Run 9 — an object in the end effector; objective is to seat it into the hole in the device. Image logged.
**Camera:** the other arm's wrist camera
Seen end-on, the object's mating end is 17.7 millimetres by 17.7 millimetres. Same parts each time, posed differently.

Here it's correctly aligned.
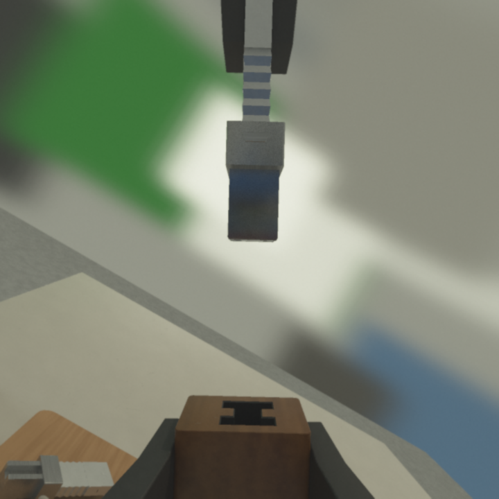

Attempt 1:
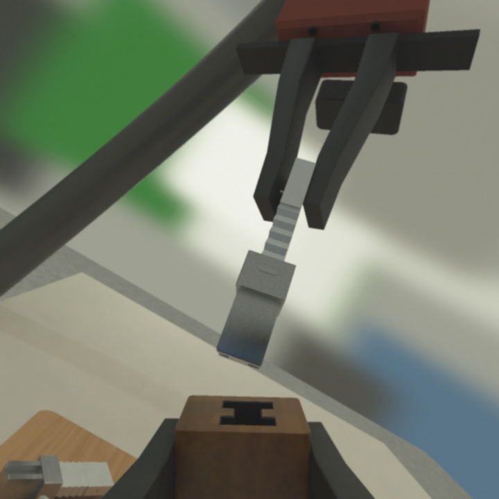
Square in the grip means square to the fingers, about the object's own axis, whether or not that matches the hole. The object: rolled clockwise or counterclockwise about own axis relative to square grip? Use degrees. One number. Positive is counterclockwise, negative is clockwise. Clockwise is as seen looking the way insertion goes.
+18

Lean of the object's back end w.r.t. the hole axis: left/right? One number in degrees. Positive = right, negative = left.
+18

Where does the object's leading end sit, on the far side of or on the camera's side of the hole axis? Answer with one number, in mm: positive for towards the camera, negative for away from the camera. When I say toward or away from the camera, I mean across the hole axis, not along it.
-5.0

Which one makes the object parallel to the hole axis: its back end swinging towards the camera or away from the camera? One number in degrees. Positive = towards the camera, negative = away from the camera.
+22

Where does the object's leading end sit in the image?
(238, 360)

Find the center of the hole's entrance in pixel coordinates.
(247, 412)

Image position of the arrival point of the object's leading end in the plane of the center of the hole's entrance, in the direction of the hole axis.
(237, 406)

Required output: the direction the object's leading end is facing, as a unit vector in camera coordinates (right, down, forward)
[-0.33, 0.87, -0.37]

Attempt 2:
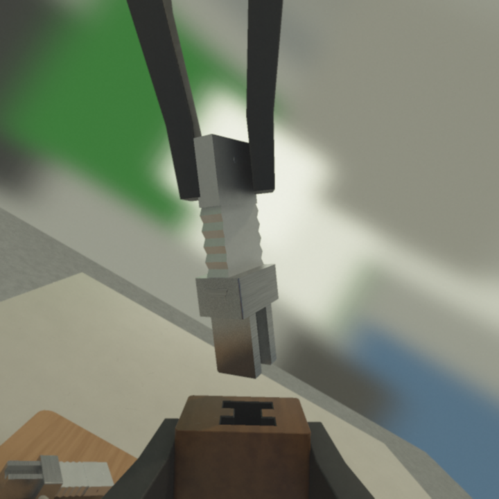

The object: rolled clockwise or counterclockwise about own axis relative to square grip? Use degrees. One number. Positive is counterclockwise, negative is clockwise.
-29

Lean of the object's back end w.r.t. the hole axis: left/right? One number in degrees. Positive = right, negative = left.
-7

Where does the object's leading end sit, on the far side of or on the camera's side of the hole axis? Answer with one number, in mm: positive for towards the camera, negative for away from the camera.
-11.6

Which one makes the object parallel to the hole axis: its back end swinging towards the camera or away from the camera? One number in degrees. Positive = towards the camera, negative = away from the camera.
-7

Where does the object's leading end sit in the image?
(247, 366)

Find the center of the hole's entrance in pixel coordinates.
(247, 412)

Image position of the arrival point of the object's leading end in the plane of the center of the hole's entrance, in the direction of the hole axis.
(246, 399)

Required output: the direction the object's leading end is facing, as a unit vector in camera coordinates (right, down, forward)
[0.10, 0.99, 0.10]

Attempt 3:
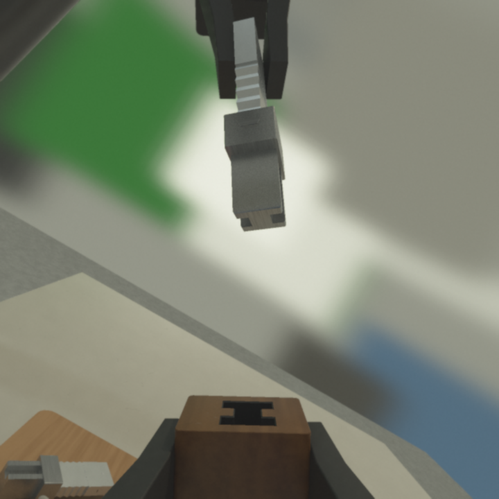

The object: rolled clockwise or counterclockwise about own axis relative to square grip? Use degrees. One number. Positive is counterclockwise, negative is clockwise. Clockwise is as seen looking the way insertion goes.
-14

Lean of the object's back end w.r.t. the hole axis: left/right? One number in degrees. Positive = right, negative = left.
-4

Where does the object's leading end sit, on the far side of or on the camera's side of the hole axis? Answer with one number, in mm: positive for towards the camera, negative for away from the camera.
-1.1

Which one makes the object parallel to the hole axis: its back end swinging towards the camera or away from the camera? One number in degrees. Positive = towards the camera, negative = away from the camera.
+20

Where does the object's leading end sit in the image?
(260, 220)

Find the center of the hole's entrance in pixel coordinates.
(247, 412)

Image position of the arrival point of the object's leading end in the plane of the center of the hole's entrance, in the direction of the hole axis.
(255, 411)

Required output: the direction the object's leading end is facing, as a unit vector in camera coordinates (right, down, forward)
[0.05, 0.94, -0.35]
